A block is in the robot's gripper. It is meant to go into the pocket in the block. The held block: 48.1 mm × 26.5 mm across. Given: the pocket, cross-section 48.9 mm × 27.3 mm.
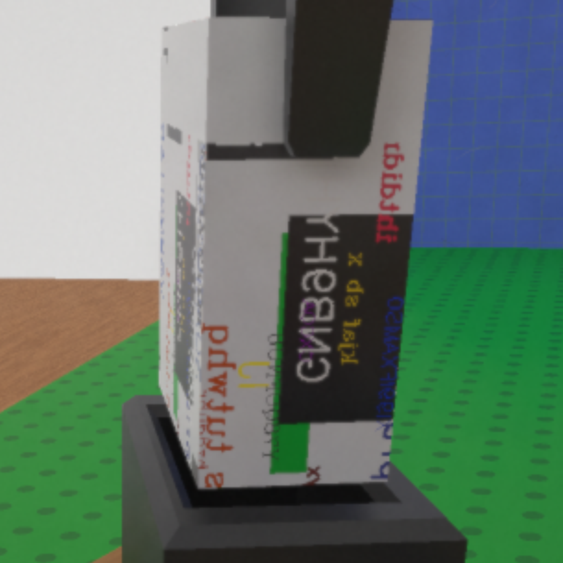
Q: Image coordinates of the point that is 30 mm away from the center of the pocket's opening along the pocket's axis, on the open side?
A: (266, 261)
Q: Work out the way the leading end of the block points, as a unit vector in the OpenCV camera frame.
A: [-0.01, 0.92, 0.39]
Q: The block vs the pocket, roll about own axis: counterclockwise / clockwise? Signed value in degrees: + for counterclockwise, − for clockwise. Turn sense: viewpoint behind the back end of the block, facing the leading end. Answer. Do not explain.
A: 0
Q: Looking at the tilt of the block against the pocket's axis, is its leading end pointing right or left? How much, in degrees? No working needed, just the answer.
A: 0°
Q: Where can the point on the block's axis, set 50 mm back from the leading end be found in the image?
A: (274, 89)
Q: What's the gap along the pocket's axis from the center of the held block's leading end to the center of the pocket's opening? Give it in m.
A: 0.0047 m
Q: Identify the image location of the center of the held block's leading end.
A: (258, 427)
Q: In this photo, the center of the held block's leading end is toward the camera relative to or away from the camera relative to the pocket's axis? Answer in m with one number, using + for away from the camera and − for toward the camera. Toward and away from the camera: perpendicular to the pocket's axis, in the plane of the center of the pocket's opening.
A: -0.0044
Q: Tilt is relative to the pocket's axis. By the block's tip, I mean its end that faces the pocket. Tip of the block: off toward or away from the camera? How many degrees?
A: Away, 2°
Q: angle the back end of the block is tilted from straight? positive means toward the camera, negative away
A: +2°
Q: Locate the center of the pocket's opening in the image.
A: (256, 446)
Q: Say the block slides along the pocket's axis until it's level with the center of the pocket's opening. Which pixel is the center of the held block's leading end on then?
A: (257, 455)
